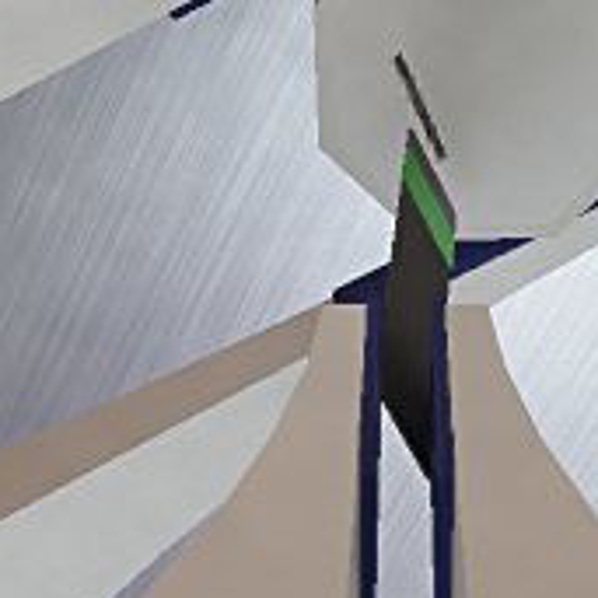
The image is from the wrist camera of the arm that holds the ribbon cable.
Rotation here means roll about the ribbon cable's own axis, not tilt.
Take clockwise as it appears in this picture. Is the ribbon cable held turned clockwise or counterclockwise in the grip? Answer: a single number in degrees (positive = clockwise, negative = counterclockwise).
-25

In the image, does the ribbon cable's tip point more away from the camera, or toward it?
away

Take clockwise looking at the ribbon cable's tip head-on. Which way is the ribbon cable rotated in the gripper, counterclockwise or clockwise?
clockwise

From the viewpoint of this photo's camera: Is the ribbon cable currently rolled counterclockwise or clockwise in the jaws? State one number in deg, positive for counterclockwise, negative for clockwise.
25

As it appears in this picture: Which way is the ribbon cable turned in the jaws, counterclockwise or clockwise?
counterclockwise
